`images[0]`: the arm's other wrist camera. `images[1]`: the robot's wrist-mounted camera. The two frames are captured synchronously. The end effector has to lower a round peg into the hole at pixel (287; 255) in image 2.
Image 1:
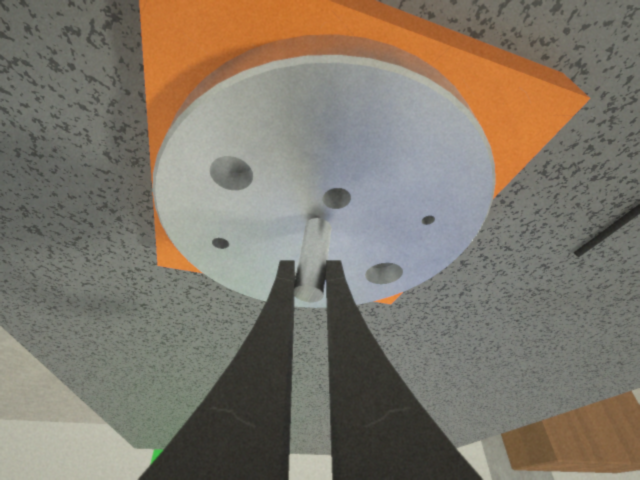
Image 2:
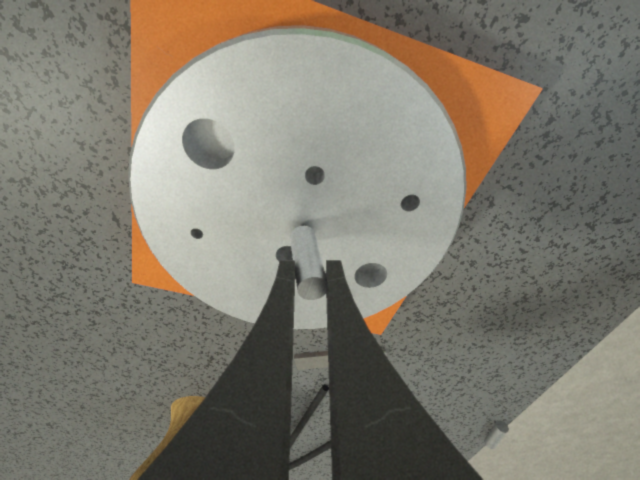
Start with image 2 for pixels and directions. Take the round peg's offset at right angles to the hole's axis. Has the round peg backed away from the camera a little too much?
No
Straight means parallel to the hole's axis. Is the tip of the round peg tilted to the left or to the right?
The tip is tilted to the left.
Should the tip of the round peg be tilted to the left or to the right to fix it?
The tip should be tilted to the right.
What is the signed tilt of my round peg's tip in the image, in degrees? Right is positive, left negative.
-7°
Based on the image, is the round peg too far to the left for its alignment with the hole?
No
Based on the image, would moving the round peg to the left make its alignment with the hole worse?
No
